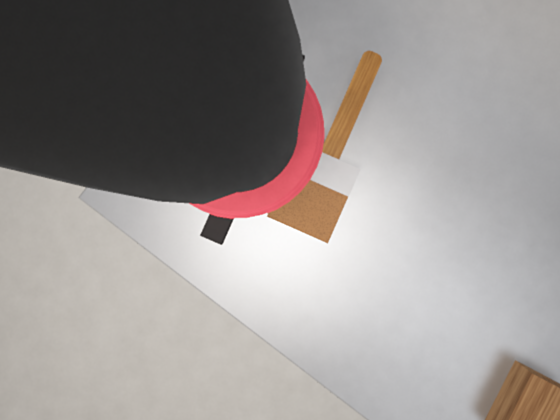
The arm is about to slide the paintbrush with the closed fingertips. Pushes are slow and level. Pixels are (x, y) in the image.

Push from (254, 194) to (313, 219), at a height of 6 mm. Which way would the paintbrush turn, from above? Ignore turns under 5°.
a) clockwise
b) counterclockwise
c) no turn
b
